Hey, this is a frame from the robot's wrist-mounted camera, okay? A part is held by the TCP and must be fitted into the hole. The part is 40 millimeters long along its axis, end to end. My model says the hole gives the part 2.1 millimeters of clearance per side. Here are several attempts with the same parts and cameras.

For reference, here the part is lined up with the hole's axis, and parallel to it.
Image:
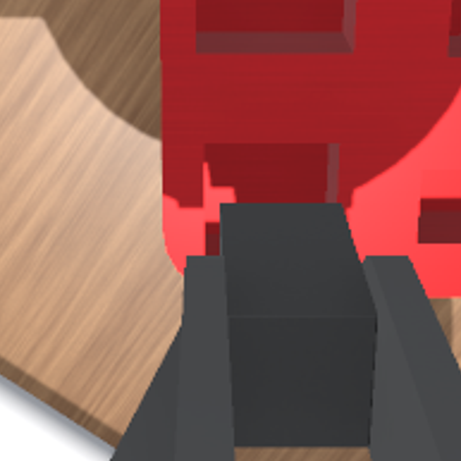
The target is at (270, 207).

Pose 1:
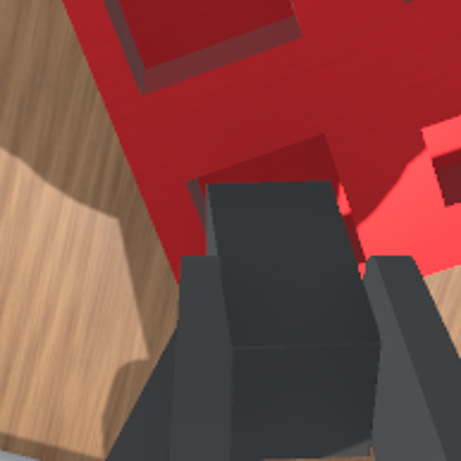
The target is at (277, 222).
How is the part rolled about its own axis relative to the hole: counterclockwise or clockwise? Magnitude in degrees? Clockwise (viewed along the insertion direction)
20.2° clockwise

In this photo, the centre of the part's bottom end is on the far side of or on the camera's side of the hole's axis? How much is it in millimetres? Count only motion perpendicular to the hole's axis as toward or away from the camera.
1 mm to the camera's side

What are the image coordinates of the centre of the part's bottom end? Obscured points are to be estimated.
(266, 234)

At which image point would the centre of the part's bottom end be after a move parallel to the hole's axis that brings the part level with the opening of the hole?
(264, 218)

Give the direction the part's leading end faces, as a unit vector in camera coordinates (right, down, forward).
[-0.07, -0.56, 0.83]

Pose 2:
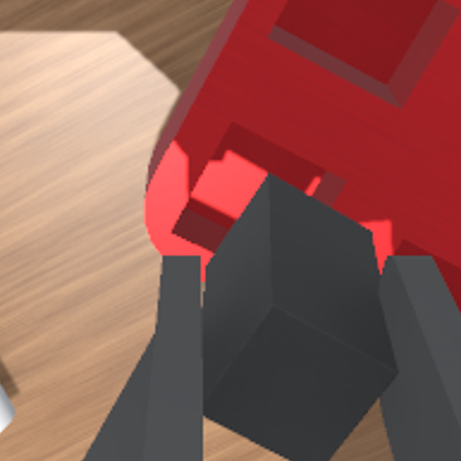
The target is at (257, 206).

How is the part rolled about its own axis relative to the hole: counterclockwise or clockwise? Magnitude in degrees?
2.6° clockwise

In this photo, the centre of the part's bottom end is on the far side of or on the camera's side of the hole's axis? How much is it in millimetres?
2 mm to the camera's side

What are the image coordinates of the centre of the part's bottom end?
(287, 248)

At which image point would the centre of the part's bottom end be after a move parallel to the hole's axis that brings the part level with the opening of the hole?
(276, 192)

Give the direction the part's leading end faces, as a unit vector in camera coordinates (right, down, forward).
[0.04, -0.47, 0.88]

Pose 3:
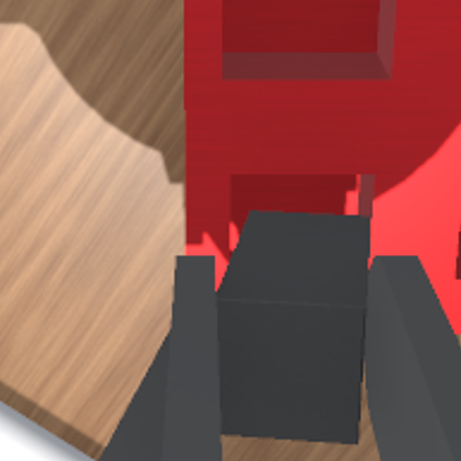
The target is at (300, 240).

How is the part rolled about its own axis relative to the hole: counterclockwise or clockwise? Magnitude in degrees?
0.0°

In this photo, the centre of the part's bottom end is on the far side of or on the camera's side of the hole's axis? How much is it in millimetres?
1 mm to the far side

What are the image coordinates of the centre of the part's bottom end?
(308, 270)

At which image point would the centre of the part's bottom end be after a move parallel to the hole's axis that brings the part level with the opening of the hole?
(303, 245)

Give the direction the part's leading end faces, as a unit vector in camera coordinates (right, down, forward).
[0.15, -0.32, 0.93]

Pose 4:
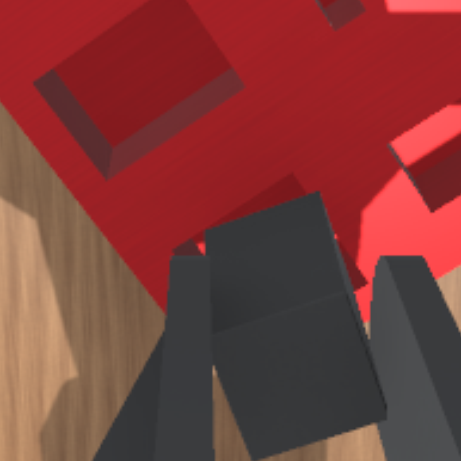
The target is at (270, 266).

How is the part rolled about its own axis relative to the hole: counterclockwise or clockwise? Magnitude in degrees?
14.3° clockwise

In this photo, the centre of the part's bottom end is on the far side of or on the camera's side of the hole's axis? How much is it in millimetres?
2 mm to the camera's side

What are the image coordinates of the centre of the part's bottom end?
(281, 263)

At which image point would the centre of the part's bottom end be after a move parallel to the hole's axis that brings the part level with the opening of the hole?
(278, 251)

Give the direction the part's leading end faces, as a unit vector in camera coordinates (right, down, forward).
[0.01, -0.37, 0.93]

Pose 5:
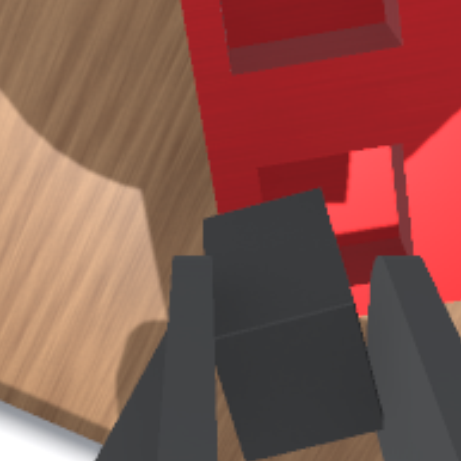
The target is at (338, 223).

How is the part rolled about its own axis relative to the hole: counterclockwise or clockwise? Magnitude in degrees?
6.0° counterclockwise

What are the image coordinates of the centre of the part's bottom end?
(276, 256)

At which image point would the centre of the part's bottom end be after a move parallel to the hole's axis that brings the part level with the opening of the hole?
(273, 238)

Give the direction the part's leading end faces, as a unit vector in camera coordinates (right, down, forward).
[-0.01, -0.42, 0.91]

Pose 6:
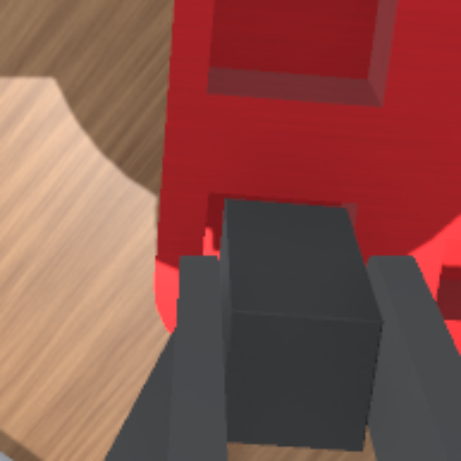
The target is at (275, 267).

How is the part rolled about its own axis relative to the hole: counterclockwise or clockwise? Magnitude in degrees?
0.0°

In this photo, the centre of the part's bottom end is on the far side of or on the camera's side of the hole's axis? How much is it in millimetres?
1 mm to the camera's side

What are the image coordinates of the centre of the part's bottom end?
(279, 258)

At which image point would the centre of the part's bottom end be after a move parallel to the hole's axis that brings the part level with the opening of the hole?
(279, 258)

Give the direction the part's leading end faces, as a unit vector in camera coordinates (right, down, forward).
[0.00, -0.40, 0.92]

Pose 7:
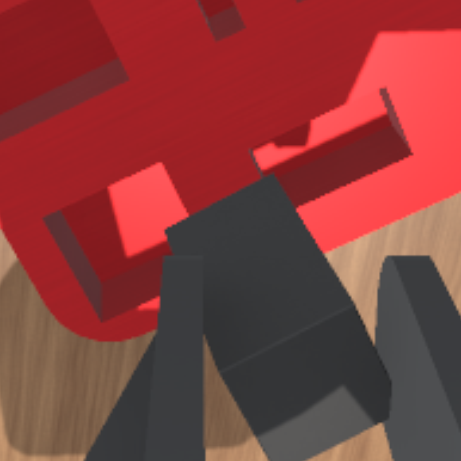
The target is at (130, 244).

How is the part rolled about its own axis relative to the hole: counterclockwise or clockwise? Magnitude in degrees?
0.9° counterclockwise

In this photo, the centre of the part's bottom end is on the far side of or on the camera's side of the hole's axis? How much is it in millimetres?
7 mm to the camera's side

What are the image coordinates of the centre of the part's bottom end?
(242, 248)

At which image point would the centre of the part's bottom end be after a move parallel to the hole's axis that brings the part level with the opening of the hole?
(226, 189)

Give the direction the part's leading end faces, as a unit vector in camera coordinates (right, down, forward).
[-0.19, -0.47, 0.86]
